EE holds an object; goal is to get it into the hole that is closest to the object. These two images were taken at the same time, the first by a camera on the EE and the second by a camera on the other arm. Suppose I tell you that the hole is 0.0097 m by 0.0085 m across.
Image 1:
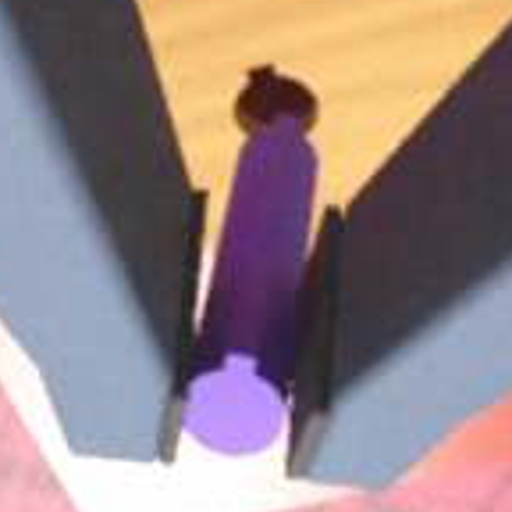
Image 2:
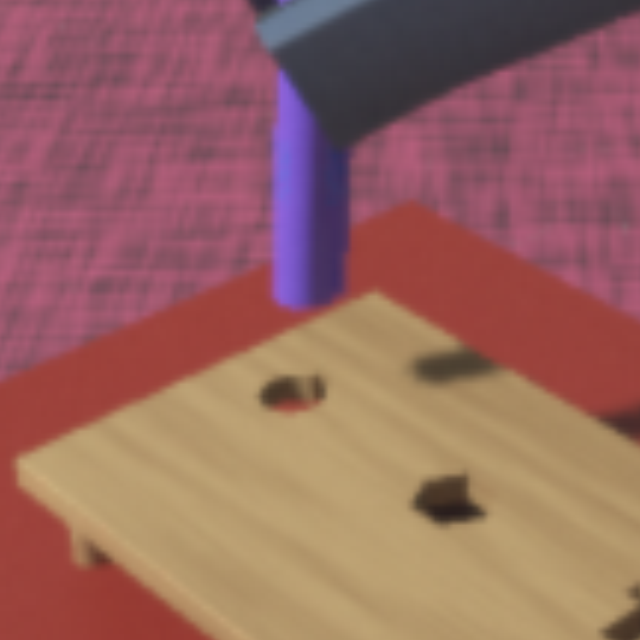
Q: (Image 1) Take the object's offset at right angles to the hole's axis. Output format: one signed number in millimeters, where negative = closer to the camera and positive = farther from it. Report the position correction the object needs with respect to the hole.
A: 2.8

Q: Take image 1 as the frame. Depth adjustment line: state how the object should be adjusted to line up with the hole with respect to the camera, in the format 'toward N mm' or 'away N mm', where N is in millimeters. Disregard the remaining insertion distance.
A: away 2.8 mm

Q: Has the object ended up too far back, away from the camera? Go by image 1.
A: No

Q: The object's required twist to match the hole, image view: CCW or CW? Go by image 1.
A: CCW

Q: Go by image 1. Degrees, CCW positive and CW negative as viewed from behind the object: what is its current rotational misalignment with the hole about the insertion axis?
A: -27°

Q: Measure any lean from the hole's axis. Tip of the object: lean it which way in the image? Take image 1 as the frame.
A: Left

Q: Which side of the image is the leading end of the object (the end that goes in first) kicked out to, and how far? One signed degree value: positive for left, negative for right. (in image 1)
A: -4°

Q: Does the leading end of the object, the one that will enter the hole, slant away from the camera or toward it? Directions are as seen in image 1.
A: away
